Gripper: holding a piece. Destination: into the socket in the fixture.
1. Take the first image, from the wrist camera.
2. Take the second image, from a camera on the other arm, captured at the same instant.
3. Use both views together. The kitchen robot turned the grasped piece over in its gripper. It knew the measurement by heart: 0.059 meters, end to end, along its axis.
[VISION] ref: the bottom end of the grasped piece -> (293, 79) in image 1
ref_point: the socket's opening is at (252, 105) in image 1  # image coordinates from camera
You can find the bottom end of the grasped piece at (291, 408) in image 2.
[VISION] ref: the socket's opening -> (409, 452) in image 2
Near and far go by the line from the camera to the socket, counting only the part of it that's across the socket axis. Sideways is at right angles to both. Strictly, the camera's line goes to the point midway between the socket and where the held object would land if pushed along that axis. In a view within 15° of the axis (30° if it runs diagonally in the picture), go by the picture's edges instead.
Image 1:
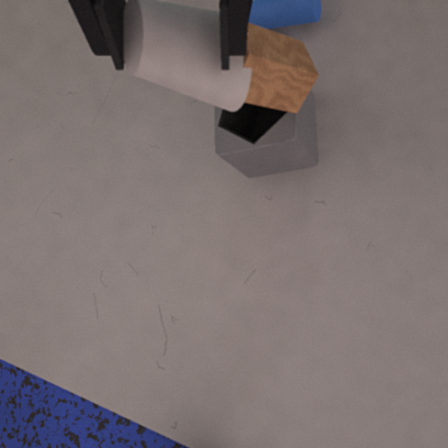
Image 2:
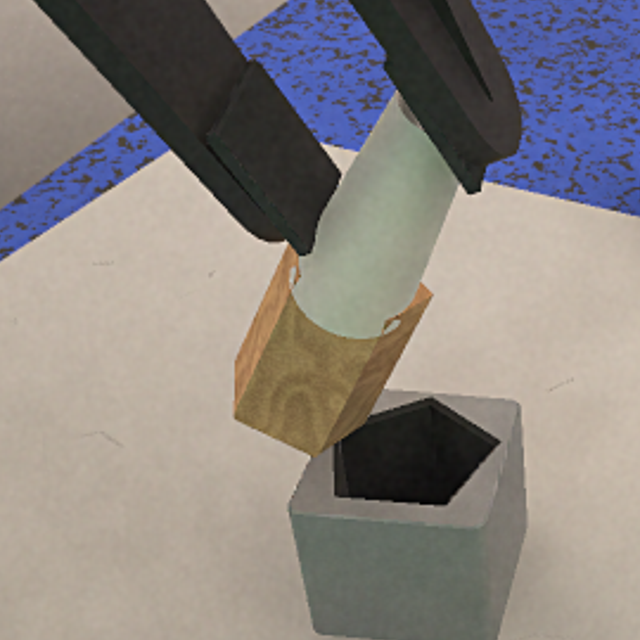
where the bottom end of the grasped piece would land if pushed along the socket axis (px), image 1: (300, 91)
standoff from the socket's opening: 0.83 cm
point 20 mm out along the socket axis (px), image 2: (397, 356)
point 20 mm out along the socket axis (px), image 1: (229, 79)
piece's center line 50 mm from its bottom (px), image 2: (413, 161)
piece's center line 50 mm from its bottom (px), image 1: (163, 44)
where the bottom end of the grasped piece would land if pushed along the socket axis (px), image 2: (299, 447)
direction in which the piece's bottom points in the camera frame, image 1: [0.80, 0.00, 0.60]
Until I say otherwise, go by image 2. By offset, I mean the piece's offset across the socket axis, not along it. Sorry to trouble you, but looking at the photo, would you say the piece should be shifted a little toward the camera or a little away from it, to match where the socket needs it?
toward
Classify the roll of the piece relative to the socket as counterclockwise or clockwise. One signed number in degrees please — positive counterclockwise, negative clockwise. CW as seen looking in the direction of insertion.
+1
